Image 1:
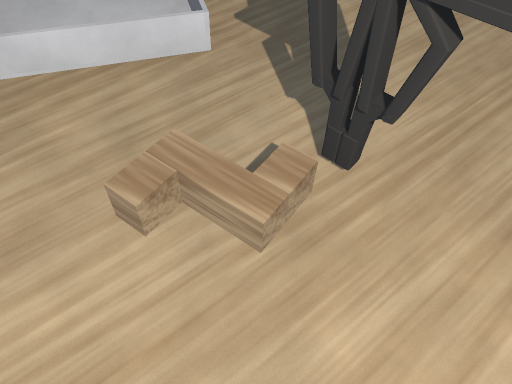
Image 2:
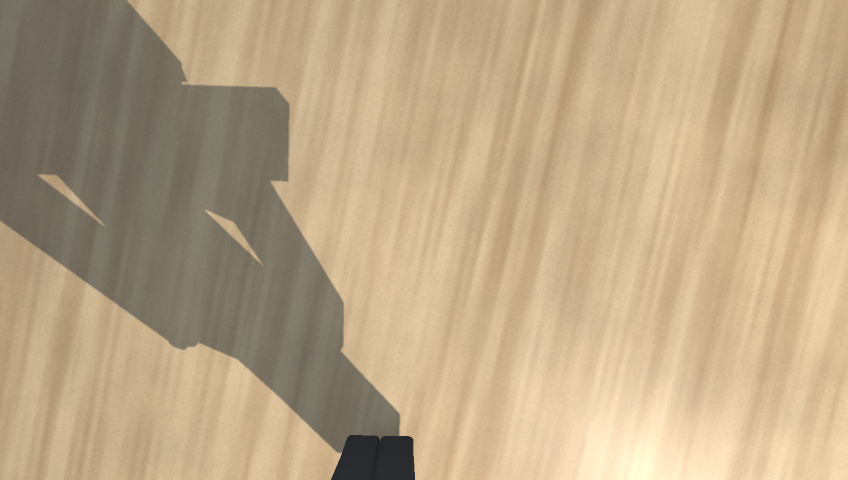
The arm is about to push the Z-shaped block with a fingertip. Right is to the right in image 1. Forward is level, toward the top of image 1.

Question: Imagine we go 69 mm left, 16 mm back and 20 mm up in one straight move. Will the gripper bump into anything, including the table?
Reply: Yes.
